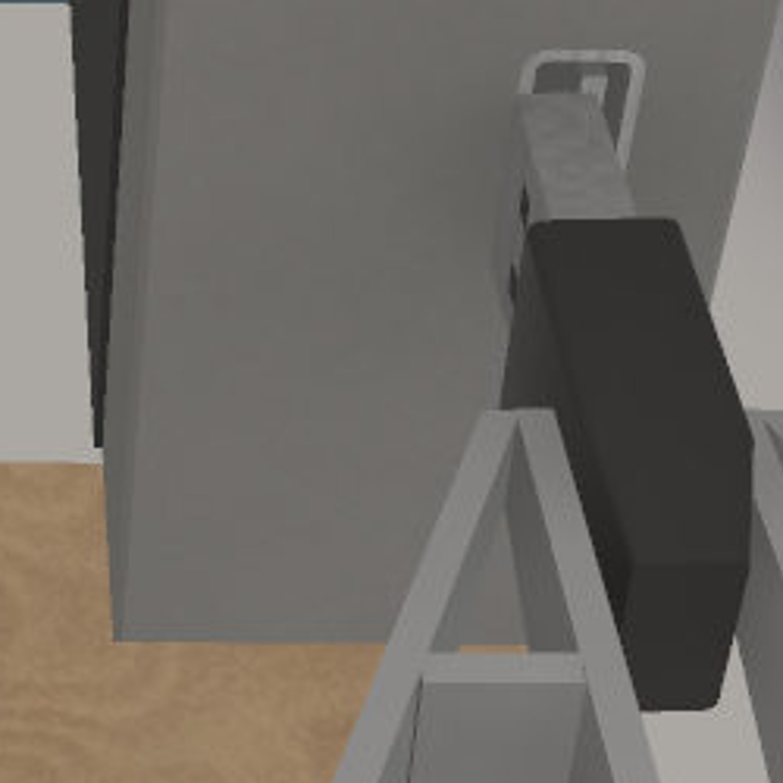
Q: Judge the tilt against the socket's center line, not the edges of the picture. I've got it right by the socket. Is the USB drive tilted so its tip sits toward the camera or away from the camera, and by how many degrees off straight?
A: Tip toward the camera, 2°
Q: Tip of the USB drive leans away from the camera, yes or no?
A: No
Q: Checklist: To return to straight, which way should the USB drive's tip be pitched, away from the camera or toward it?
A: The tip should be pitched 2° away from the camera.
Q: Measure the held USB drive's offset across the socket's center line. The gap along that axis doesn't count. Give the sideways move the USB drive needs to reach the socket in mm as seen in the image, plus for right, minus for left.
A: +1.6 mm
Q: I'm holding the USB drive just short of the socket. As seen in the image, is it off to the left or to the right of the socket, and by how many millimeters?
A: To the left, 1.6 mm
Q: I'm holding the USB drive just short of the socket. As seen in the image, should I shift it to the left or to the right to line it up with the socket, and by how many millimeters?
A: To the right, 1.6 mm
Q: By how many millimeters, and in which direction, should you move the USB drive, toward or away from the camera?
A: 0.7 mm toward the camera
